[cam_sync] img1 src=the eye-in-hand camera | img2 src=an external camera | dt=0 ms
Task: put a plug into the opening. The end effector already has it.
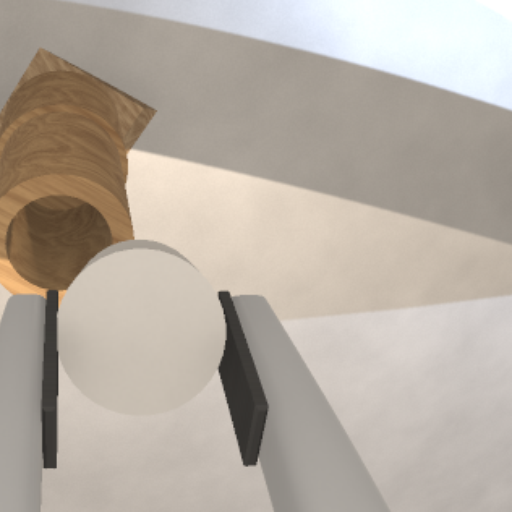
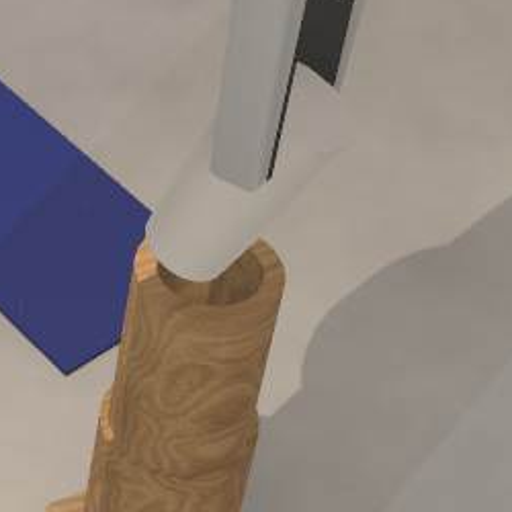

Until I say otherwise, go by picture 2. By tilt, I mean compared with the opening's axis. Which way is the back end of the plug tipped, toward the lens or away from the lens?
Toward the lens
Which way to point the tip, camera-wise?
Toward the camera.
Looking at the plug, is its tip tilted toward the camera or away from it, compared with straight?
away
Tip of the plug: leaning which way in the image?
Left
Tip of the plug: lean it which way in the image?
Right
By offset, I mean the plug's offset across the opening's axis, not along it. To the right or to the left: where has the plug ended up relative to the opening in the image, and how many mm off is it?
To the left, 6 mm
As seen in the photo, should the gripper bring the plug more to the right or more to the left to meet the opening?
It should bring it more to the right.
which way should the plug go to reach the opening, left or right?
right
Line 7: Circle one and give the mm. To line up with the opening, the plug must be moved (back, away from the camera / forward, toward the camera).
Back, away from the camera, 15 mm
